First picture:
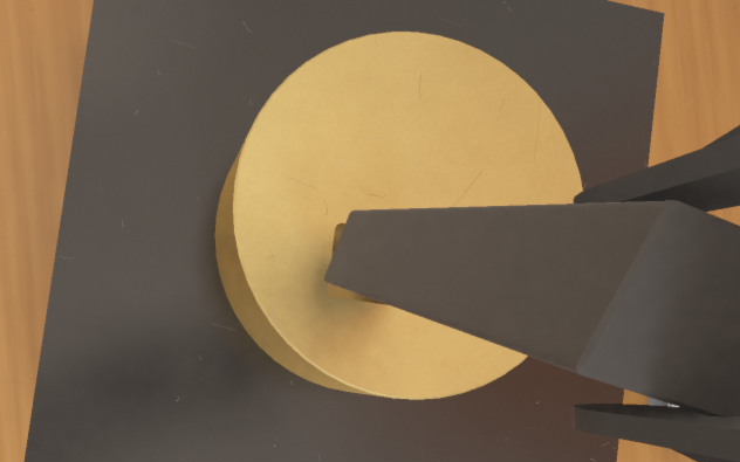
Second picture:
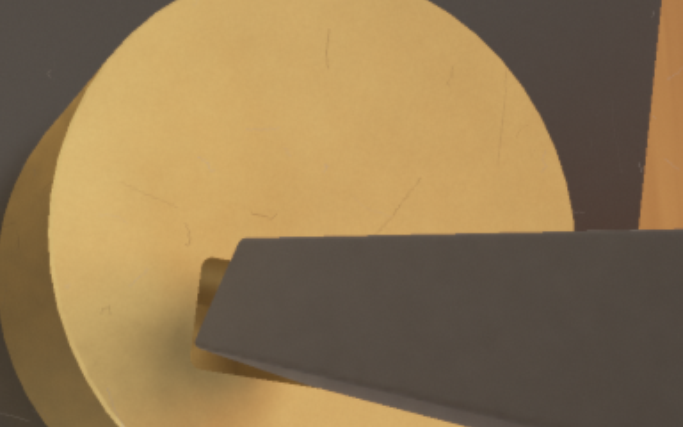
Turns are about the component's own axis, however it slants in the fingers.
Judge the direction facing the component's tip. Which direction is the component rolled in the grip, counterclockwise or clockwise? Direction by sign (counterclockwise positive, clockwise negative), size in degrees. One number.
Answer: 17
